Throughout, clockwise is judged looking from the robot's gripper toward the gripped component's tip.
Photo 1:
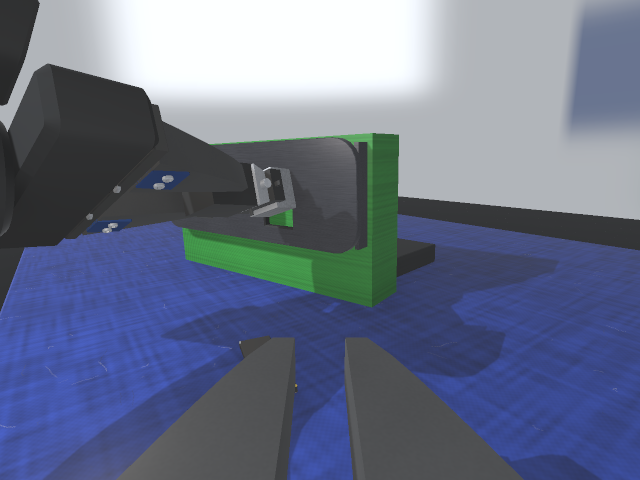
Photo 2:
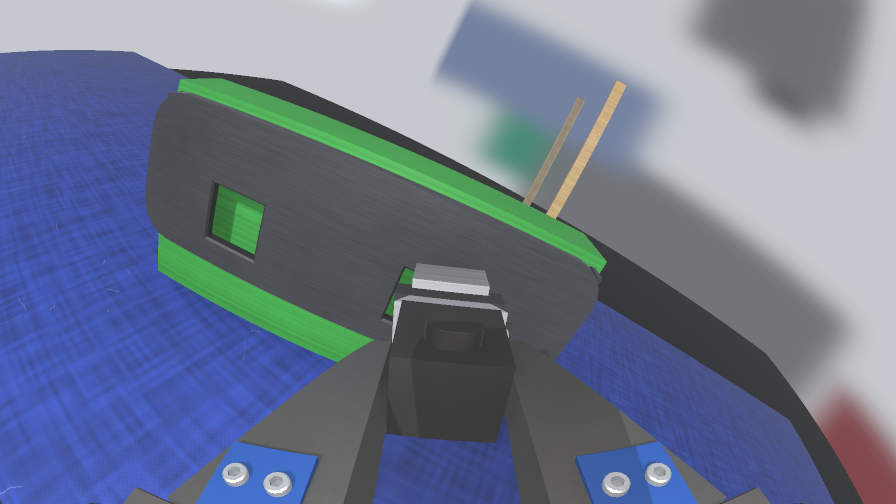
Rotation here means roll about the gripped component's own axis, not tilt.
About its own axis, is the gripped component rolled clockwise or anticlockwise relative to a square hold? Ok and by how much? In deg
7° clockwise
